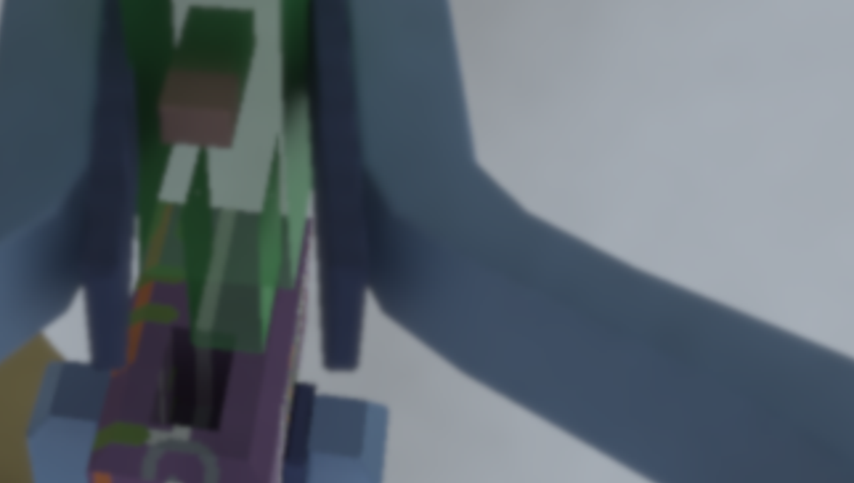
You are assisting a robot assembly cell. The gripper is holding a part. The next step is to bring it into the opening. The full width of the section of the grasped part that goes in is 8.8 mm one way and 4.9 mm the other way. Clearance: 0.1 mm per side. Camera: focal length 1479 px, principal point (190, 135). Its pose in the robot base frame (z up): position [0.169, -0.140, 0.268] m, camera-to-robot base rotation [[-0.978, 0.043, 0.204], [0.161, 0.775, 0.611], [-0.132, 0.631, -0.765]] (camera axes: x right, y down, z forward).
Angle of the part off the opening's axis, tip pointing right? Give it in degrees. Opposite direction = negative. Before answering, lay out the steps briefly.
Tip at (238, 302)
20 mm back along its center line: (226, 89)
If it were straight, that would be at (240, 92)
The difference has a component of 14.1 px left
At about 16.41 px/mm, that's 14.1 / 16.41 = 0.9 mm
Its rear end leans asin(0.9 / 20) = 3° that way, so its tip points right
Answer: 3

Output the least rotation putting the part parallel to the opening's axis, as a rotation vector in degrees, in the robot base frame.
[0, 0, -3]

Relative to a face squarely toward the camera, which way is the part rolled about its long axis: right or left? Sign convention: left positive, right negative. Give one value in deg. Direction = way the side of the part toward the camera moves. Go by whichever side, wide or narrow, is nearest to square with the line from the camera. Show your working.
Across its tip, its midline runs from (205, 298) to (271, 305)
Square to the camera, that would run from (204, 304) to (271, 300)
So it's rolled about 12° left
Answer: 12

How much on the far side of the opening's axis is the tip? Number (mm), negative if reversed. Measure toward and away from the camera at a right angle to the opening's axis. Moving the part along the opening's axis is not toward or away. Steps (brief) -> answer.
Tip at (238, 302), opening at (194, 377)
Gap along the axis ≈ 9.2 mm
Pushed straight in, it lands at (237, 381)
Its miss has a component of 4.0 px towards the camera
Scale that way ≈ 10.9 px/mm
Offset = 4.0 / 10.9 = 0.4 mm
Answer: -0.4

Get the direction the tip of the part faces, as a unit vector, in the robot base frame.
[0.11, 0.99, -0.07]

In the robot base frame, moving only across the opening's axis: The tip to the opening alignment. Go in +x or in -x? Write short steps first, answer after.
Move right ≈ -3.2 mm, along [-0.98, 0.15, -0.12]
Move away from the camera ≈ 0.4 mm, along [0.11, -0.10, -0.99]
x: -3.2 × -0.98 + 0.4 × 0.11 = 3.2 mm
Answer: +x

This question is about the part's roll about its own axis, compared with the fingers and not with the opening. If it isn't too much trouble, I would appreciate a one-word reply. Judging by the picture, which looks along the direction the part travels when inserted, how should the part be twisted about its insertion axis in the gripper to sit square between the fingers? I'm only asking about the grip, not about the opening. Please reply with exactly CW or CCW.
CCW

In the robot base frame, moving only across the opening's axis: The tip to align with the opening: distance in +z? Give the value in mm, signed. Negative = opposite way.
0.0
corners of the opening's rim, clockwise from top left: (171, 325), (237, 334), (218, 432), (148, 422)
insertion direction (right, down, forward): [0.01, 0.72, 0.70]
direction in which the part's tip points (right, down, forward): [0.06, 0.73, 0.69]
